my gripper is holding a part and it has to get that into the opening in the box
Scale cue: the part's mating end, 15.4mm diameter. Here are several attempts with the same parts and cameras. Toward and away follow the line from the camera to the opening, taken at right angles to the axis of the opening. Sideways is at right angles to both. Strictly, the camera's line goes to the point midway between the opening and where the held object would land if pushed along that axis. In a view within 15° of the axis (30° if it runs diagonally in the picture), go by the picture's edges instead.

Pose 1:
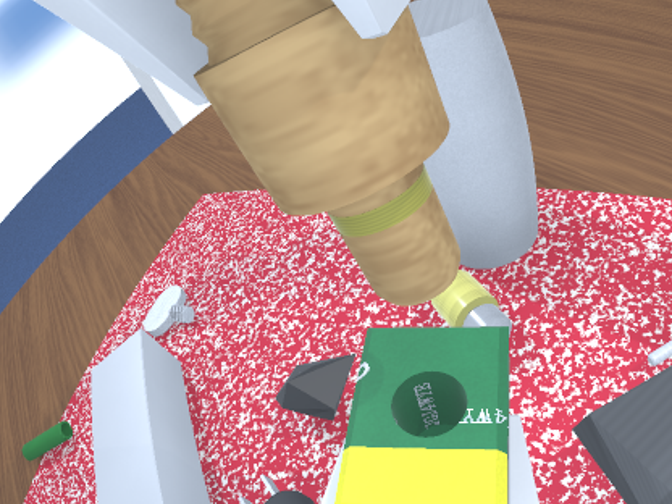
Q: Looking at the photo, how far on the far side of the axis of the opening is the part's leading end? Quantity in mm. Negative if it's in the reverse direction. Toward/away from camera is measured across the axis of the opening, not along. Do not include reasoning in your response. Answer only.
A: 5.3
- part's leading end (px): (420, 277)

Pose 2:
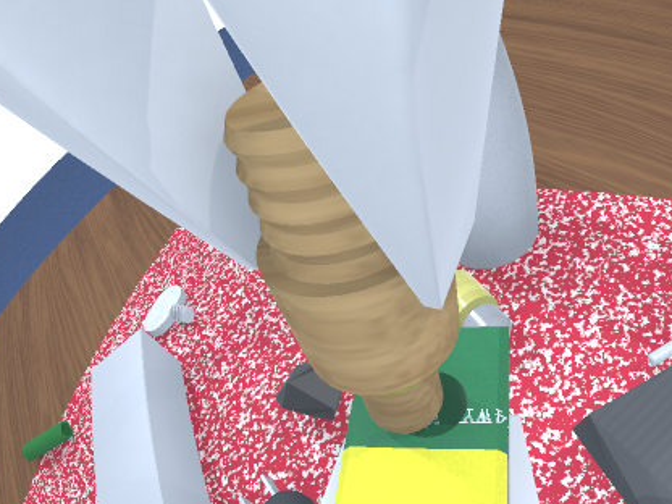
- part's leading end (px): (407, 405)

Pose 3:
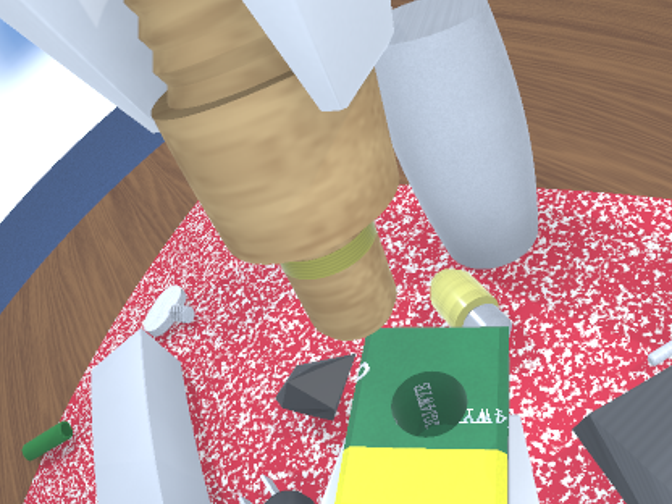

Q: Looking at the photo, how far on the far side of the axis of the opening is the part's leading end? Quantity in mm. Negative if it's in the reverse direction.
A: 6.2
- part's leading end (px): (356, 310)

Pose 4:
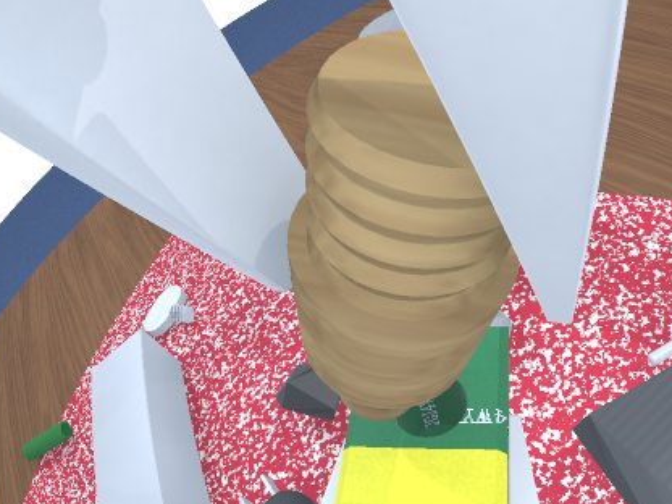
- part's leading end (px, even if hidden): (377, 387)

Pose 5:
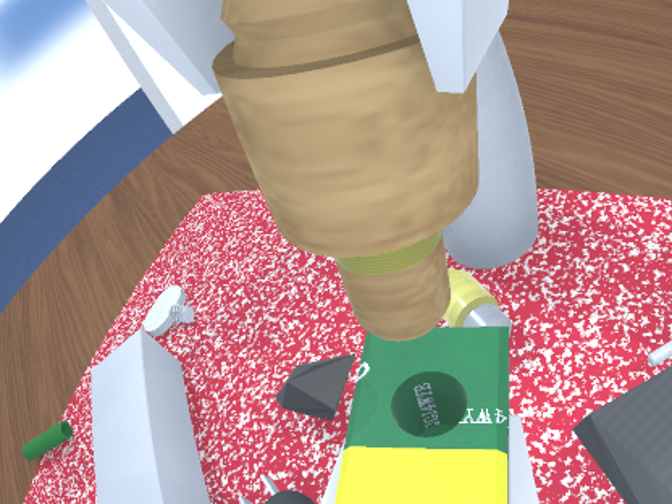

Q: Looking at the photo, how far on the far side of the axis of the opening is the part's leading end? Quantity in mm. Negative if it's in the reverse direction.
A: 0.0
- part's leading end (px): (403, 308)

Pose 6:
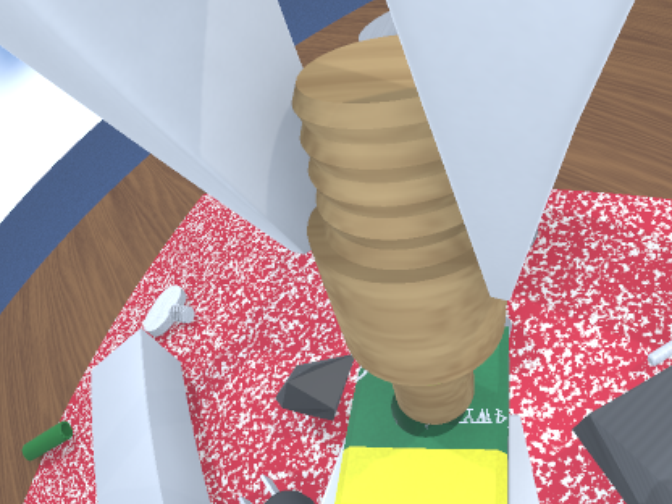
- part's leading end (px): (435, 395)

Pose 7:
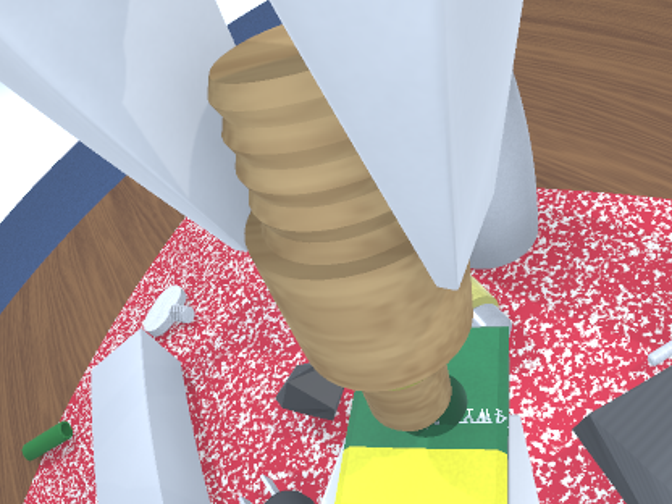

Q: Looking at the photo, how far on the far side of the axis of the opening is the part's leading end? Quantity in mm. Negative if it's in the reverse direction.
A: -3.4
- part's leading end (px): (411, 400)

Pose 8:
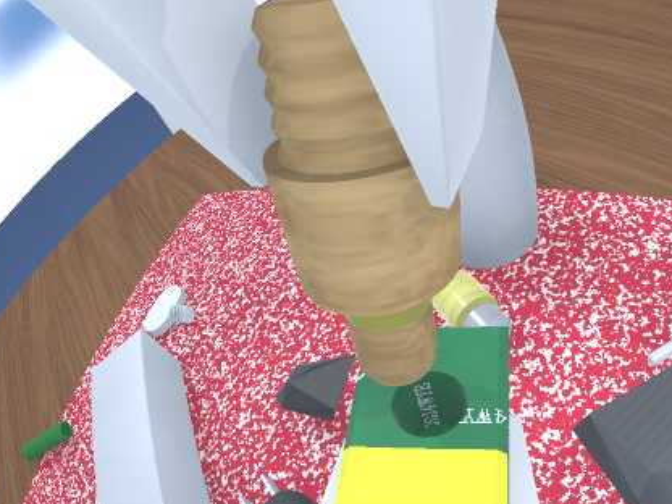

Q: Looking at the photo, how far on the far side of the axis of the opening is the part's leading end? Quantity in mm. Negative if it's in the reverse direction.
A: 5.0
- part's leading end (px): (398, 360)
